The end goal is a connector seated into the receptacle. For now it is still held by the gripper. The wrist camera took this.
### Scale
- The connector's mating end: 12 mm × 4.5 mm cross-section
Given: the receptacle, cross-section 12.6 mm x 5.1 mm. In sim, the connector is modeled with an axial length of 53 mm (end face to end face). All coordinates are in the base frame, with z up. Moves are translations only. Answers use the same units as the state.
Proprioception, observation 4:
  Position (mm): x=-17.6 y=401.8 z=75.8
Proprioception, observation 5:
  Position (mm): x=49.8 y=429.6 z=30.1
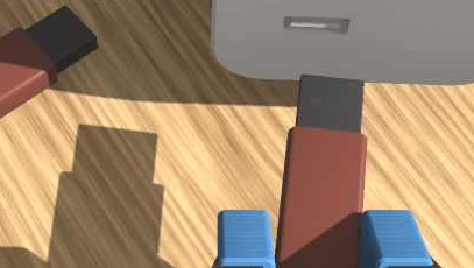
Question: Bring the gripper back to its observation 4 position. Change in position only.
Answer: x=-67.4 y=-27.8 z=45.7
